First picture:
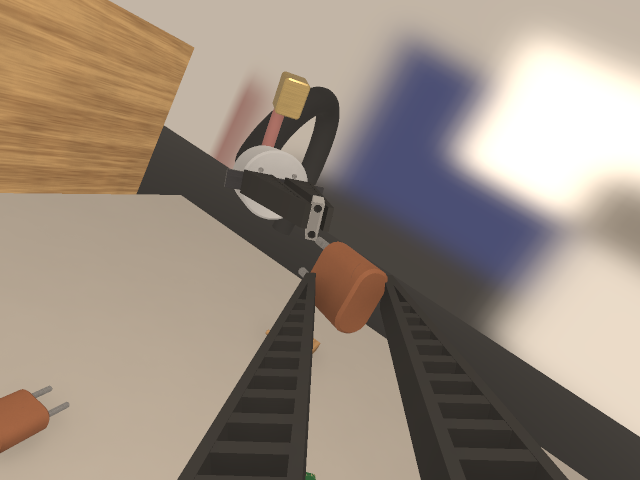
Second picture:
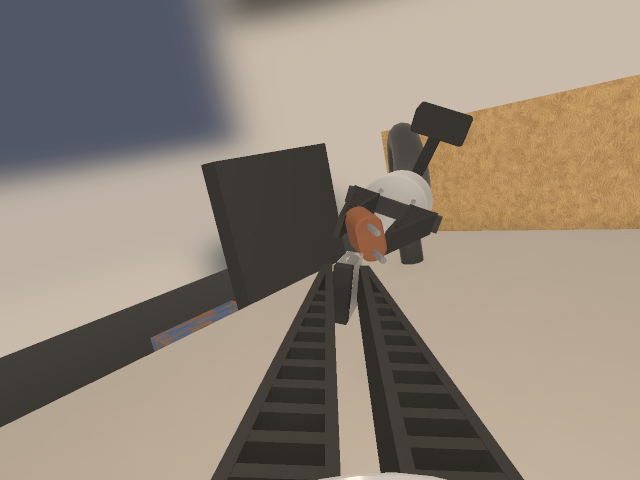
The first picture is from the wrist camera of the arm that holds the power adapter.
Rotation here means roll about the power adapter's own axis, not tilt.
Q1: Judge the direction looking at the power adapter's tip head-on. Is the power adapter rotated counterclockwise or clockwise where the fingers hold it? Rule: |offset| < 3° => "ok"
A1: Counterclockwise
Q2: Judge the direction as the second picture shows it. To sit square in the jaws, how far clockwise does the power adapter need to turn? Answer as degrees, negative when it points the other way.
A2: 32
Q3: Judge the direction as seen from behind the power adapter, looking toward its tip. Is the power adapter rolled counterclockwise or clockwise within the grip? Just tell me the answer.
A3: Clockwise
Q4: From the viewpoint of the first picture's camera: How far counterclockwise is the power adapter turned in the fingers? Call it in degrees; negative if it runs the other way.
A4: -32
